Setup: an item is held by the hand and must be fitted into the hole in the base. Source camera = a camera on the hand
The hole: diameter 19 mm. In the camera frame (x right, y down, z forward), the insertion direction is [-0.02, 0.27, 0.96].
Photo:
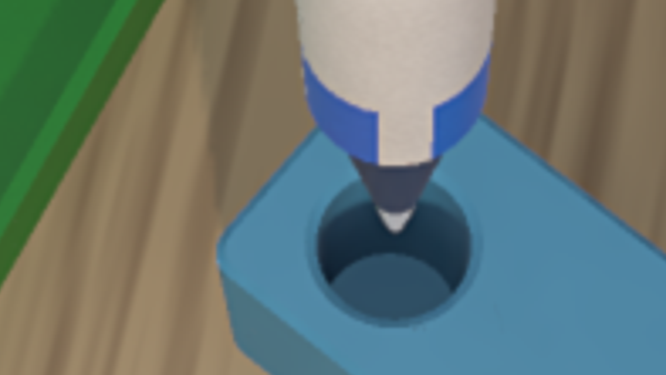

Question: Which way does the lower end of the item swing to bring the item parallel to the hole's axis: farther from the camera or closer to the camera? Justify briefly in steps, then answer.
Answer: Lower end at [395, 223]
50 mm back along its center line: [395, 49]
If it were straight, that would be at [404, 74]
The difference has a component of 24.8 px farther from the camera
At about 9.63 px/mm, that's 24.8 / 9.63 = 2.6 mm
Its tail end leans asin(2.6 / 50) = 3° that way, so its lower end points closer to the camera
So: farther
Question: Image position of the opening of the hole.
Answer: [394, 241]
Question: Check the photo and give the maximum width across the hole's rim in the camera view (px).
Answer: 156
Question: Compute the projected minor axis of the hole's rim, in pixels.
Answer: 149
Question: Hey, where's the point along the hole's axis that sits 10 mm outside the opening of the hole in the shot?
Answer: [395, 217]
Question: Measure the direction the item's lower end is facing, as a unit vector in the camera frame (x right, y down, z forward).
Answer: [0.00, 0.32, 0.95]
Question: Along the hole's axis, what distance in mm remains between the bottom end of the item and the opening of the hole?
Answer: 7.3 mm
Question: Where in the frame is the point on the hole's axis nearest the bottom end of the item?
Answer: [395, 224]
